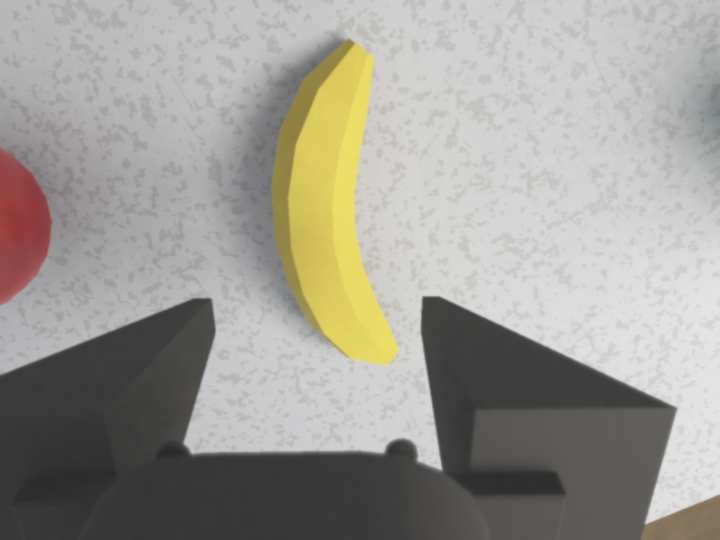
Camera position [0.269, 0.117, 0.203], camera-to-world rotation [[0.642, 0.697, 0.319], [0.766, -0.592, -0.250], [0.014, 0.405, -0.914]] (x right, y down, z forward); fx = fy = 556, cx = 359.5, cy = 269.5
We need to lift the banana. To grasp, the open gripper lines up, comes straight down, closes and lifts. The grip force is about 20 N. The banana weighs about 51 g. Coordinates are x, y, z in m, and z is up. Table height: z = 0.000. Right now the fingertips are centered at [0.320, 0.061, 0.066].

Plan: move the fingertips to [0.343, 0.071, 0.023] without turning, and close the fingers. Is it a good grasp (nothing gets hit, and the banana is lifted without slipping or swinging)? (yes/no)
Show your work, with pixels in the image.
Open fingertips: [306, 287] and [468, 286]
Their height above the table: 0.023 m
Way in: a finger hits the banana at [299, 278].
Answer: no
